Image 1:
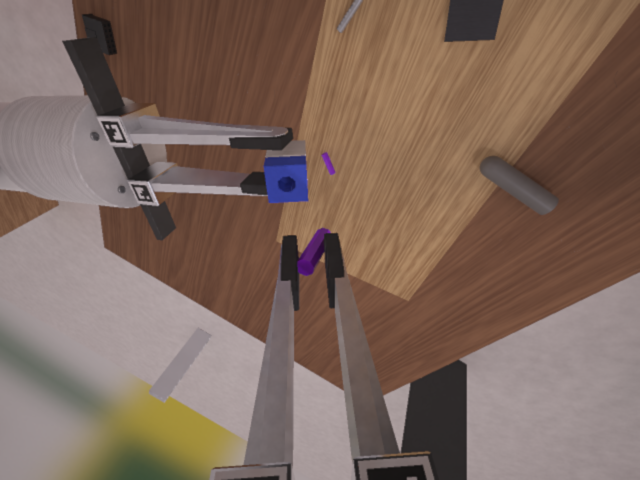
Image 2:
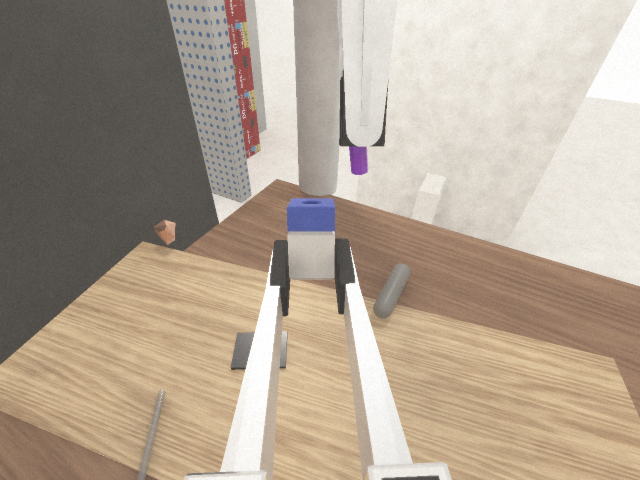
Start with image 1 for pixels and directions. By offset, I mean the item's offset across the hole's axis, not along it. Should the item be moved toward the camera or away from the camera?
toward the camera

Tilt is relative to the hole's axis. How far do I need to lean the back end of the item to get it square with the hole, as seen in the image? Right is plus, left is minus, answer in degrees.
19.6°

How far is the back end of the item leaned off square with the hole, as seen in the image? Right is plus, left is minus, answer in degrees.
-19.6°

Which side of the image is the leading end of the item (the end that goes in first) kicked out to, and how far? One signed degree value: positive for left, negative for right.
-19.6°

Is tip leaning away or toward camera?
away

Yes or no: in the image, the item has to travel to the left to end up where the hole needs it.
Yes
